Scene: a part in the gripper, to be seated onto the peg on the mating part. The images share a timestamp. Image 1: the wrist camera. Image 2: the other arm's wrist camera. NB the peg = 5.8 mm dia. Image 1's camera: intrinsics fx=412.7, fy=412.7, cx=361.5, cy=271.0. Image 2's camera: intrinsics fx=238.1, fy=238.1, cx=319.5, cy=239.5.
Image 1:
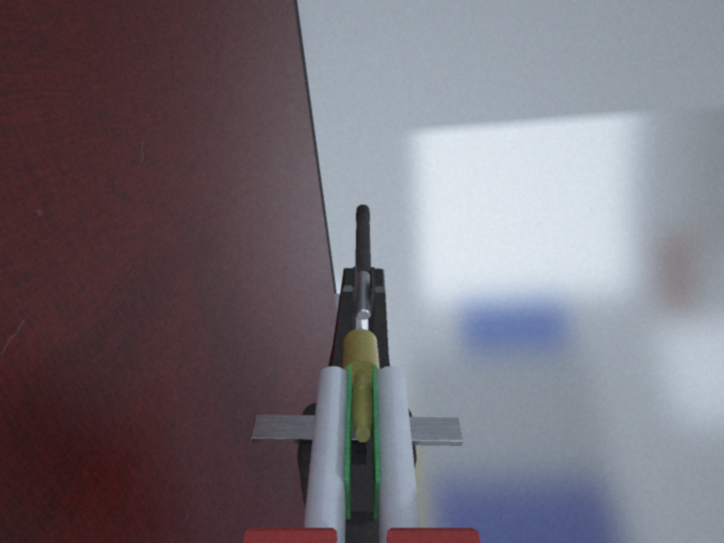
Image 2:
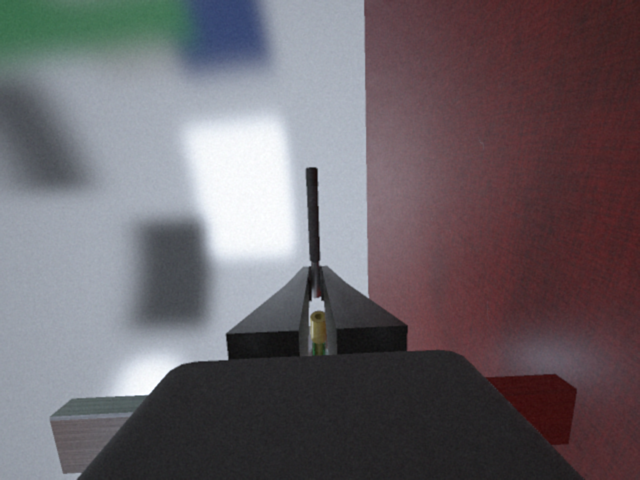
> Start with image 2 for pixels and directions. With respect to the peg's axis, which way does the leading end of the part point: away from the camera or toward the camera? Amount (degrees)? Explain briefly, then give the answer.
Leading end at (318, 316)
30 mm back along its center line: (319, 346)
If it were straight, that would be at (320, 354)
The difference has a component of 6.6 px away from the camera
At about 0.87 px/mm, that's 6.6 / 0.87 = 7.6 mm
Its rear end leans asin(7.6 / 30) = 15° that way, so its leading end points toward the camera
Final answer: 15° toward
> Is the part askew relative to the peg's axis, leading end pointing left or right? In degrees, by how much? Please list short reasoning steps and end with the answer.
Leading end at (318, 316)
30 mm back along its center line: (319, 346)
If it were straight, that would be at (320, 354)
The difference has a component of 0.5 px left
At about 1.34 px/mm, that's 0.5 / 1.34 = 0.4 mm
Its rear end leans asin(0.4 / 30) = 1° that way, so its leading end points right
Final answer: 1° right
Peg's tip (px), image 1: (363, 315)
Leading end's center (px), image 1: (360, 342)
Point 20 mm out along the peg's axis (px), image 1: (363, 354)
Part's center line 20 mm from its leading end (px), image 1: (361, 376)
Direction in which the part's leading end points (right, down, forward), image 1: [-0.02, -0.38, 0.92]
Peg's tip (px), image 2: (316, 297)
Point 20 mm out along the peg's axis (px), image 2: (317, 323)
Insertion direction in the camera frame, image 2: [-0.03, -0.98, -0.19]
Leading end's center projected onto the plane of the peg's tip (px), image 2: (318, 297)
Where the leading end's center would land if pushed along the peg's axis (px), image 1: (360, 315)
